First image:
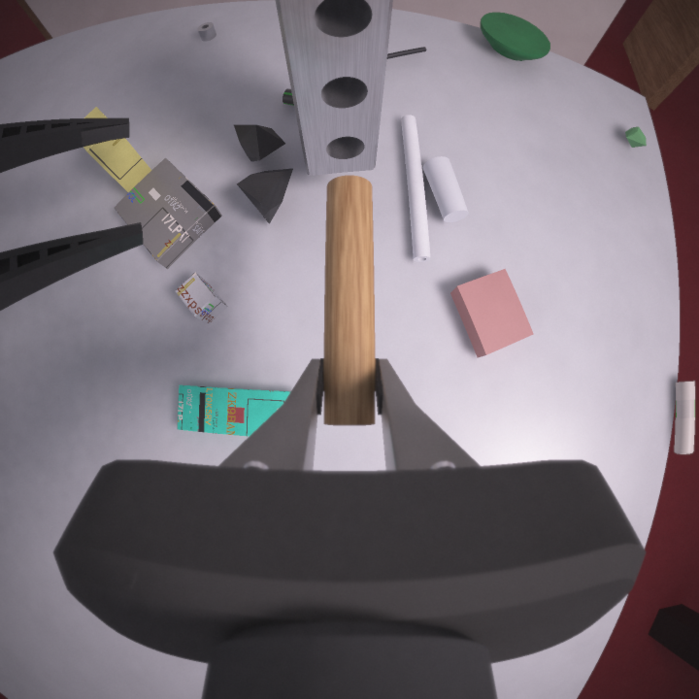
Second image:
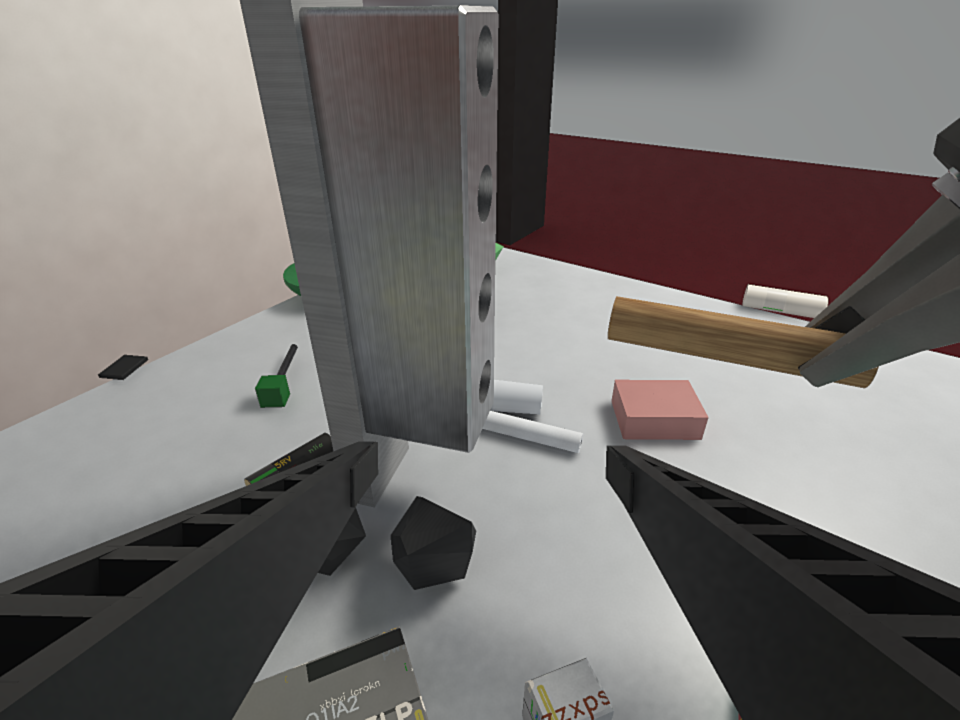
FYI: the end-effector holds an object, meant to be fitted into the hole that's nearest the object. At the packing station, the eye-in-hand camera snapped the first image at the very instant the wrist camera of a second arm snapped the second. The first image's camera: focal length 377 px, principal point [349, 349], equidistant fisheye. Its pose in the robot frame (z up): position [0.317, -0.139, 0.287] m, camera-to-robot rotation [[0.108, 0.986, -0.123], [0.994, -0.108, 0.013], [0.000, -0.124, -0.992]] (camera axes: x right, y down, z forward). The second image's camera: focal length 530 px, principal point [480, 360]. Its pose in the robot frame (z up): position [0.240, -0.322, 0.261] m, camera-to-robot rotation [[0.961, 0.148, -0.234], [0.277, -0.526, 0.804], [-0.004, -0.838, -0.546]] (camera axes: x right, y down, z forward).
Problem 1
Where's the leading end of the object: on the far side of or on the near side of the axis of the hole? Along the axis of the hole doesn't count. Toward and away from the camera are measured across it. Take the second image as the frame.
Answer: Near side
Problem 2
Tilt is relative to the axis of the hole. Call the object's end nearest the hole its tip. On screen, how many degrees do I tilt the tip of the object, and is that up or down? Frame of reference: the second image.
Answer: 3°, down
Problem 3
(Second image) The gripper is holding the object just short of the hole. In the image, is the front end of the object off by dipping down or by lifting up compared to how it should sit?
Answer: up
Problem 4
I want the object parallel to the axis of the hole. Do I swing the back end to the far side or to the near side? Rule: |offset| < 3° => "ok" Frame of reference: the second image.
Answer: Far side
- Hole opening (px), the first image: [344, 93]
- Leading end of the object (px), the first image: [349, 187]
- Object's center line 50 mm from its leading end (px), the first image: [349, 312]
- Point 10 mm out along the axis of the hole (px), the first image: [346, 107]
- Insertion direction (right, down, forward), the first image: [-0.11, -0.99, 0.12]
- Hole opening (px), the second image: [485, 298]
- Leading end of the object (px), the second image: [612, 317]
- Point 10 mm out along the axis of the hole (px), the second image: [508, 300]
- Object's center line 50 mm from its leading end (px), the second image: [749, 342]
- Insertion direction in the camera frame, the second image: [-0.96, -0.15, 0.23]
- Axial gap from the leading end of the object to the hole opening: 53.3 mm
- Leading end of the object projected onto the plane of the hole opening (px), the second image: [483, 301]
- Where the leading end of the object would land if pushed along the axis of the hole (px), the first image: [336, 93]
